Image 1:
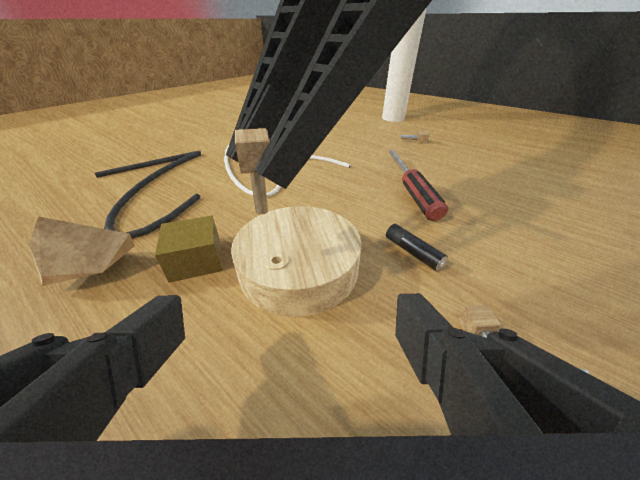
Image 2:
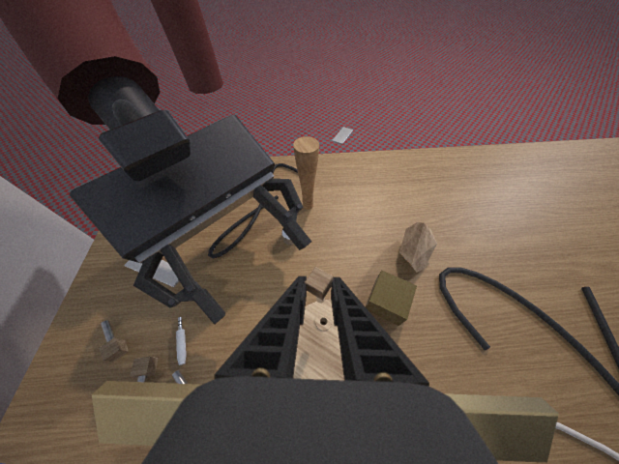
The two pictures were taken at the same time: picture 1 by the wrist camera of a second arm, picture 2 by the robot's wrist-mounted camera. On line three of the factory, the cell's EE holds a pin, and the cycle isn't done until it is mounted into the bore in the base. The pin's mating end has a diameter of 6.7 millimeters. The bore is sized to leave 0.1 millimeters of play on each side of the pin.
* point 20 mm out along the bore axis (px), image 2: (324, 315)
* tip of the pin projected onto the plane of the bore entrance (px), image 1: (271, 268)
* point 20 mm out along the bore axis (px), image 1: (273, 235)
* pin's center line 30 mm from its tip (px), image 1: (254, 156)

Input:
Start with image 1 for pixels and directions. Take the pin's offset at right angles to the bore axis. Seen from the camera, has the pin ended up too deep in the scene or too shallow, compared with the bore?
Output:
Too shallow
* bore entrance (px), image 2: (323, 321)
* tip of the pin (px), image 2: (320, 299)
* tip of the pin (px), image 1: (262, 210)
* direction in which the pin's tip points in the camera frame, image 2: [0.06, 0.57, 0.82]
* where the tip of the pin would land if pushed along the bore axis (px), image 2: (319, 313)
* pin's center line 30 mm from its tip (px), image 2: (319, 284)
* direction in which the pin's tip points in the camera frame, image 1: [-0.03, 0.75, 0.67]
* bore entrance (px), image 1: (276, 260)
